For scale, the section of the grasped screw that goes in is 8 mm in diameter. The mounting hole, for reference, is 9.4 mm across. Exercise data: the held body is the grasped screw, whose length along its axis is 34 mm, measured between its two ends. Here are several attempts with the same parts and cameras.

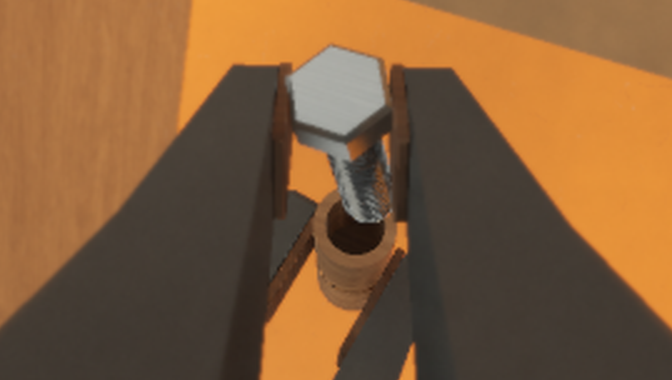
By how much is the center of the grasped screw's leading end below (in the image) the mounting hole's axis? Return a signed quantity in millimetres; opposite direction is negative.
-1
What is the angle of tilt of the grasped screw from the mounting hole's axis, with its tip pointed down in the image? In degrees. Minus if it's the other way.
8.7
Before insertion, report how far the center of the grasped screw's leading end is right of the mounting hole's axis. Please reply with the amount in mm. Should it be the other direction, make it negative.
2
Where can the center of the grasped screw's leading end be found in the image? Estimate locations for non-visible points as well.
(369, 198)
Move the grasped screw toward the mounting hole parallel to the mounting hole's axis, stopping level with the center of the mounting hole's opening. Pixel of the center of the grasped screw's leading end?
(367, 219)

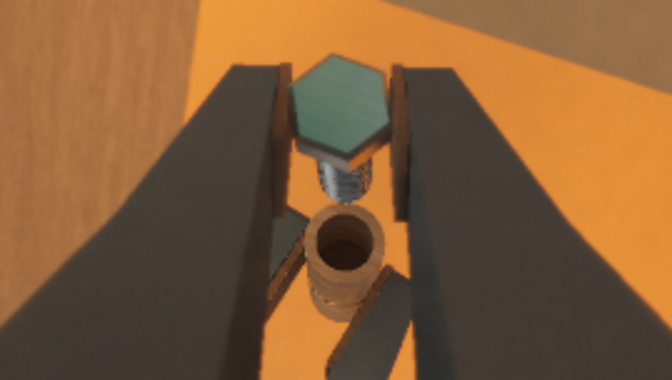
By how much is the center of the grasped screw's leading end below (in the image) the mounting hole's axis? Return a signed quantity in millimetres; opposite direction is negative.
-5
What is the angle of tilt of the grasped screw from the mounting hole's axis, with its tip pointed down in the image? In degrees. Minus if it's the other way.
0.1
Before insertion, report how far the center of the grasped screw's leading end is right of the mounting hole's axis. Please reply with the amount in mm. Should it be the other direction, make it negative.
0
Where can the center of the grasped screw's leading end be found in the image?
(345, 178)
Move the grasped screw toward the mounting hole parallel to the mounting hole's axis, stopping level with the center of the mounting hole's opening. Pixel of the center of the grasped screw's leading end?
(344, 209)

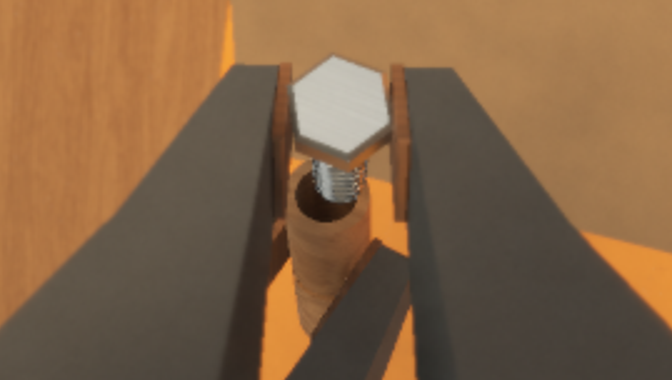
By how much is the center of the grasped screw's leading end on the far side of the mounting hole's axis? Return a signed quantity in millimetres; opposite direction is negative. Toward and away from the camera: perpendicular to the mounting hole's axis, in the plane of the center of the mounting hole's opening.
2
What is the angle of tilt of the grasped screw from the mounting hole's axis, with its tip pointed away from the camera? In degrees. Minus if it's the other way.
15.2
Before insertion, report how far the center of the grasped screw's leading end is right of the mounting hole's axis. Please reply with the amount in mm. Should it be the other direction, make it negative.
2
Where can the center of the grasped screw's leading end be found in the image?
(339, 178)
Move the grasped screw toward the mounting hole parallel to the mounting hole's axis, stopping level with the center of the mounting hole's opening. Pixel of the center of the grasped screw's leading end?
(340, 184)

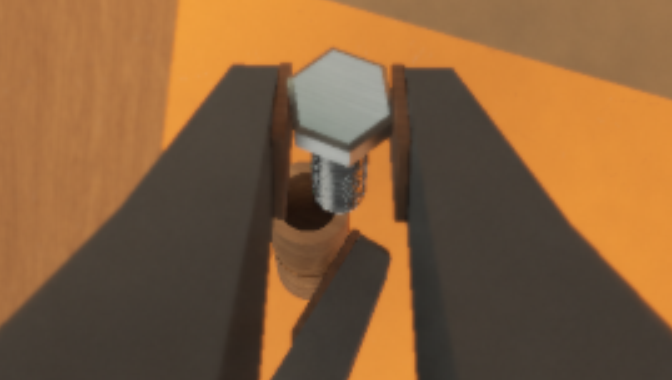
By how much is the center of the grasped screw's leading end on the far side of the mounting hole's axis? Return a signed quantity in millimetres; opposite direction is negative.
0
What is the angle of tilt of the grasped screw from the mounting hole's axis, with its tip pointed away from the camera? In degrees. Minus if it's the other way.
-2.5
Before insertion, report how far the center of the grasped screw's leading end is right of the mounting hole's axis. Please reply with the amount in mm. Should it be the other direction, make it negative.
5
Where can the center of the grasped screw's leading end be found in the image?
(339, 189)
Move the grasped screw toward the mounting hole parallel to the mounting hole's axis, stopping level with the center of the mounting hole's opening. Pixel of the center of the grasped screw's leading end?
(338, 201)

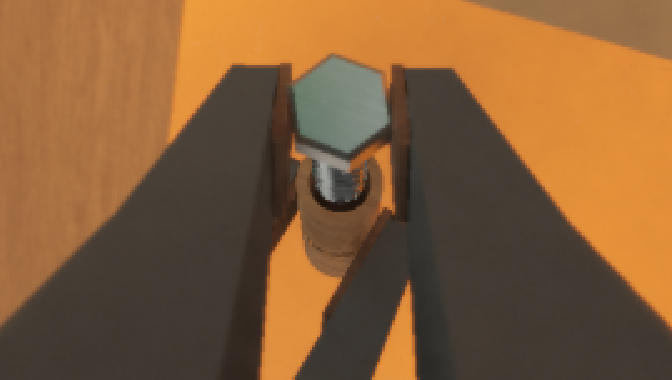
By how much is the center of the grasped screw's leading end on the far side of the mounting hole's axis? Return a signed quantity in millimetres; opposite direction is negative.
0
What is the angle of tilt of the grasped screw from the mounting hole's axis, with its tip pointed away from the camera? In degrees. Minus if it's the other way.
0.0
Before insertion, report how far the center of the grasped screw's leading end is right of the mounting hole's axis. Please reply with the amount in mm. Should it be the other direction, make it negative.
0
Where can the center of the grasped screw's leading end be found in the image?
(339, 178)
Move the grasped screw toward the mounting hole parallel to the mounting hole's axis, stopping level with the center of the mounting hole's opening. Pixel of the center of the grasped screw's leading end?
(339, 182)

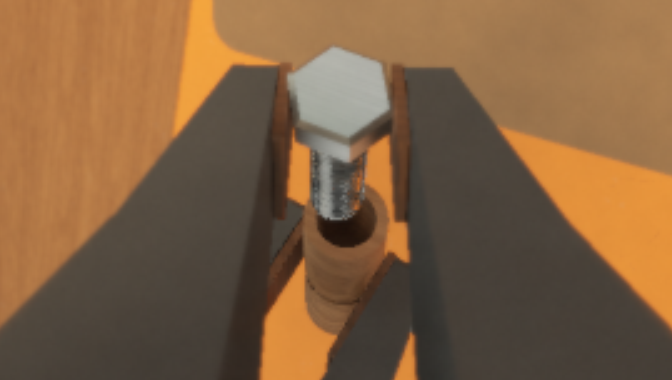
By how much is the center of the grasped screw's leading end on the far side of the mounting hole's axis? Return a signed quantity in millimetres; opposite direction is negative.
0
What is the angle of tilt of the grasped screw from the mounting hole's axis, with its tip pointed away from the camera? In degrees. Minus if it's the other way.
0.0
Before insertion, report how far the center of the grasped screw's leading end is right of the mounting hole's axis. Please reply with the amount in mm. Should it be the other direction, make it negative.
-2
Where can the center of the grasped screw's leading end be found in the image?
(336, 196)
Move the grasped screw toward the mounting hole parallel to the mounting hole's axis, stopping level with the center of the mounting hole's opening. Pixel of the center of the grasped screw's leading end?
(335, 215)

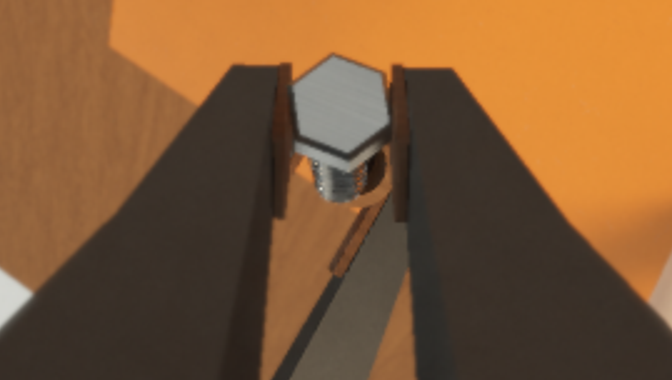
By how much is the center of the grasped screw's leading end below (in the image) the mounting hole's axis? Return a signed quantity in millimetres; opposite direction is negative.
2
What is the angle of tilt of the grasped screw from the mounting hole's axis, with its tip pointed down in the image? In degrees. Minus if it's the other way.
19.9
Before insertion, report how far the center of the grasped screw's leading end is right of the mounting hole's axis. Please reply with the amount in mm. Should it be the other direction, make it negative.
-2
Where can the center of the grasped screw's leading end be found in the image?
(339, 178)
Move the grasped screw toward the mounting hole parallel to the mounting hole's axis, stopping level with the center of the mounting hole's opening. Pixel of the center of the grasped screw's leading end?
(339, 177)

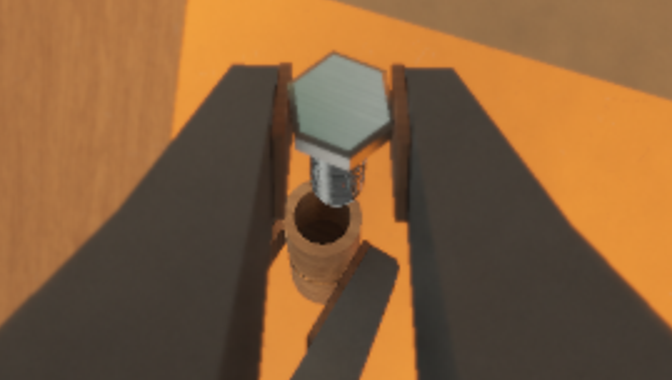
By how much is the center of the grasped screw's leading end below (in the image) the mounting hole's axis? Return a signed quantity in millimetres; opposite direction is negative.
0
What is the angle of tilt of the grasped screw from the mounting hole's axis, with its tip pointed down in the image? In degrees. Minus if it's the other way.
0.0
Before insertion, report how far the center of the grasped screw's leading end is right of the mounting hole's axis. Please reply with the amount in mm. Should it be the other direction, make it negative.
2
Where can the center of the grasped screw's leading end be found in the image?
(337, 181)
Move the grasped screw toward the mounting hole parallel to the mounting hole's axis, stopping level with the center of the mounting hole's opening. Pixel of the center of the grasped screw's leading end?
(337, 217)
